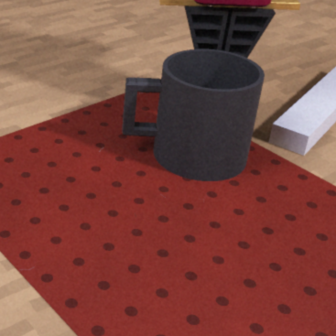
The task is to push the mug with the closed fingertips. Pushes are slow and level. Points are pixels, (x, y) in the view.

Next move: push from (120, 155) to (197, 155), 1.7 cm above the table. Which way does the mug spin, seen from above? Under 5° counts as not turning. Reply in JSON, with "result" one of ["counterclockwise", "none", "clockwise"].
{"result": "counterclockwise"}
